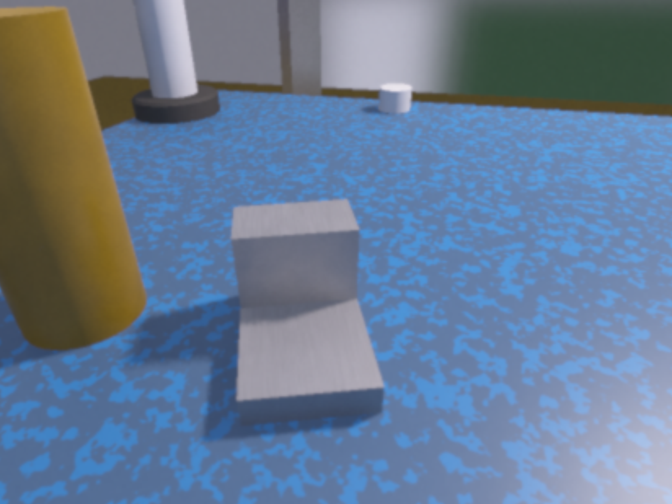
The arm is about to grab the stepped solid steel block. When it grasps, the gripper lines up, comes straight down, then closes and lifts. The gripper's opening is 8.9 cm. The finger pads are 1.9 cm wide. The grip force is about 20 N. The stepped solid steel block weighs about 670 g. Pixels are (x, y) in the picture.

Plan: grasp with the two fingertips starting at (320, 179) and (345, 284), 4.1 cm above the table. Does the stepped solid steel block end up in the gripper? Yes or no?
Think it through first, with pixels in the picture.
Way in: clear.
The fingers overlap it by 0.3 cm from their tips.
Width at the pads: 2.7 cm
Once gripped, the pads press on it head-on.
Weight: about 670 g
Center of mass: (298, 292), 2.0 cm horizontally from the middle of where it's gripped
The pads can hold that.
Answer: Yes
